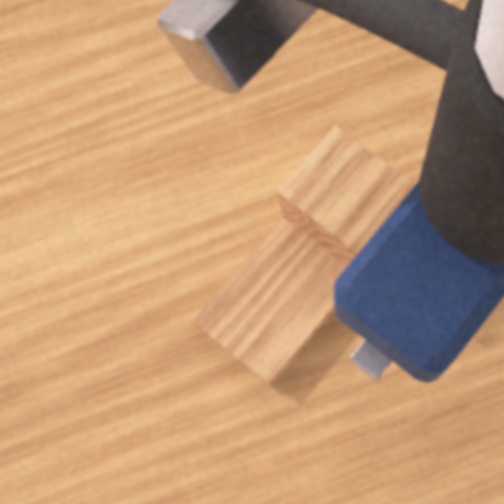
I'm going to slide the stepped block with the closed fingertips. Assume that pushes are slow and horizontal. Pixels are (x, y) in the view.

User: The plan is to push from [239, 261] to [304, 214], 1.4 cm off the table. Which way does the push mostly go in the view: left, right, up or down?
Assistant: right

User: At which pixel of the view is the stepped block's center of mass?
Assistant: [326, 234]

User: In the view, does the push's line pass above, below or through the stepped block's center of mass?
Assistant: Above it

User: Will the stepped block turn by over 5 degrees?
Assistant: Yes.
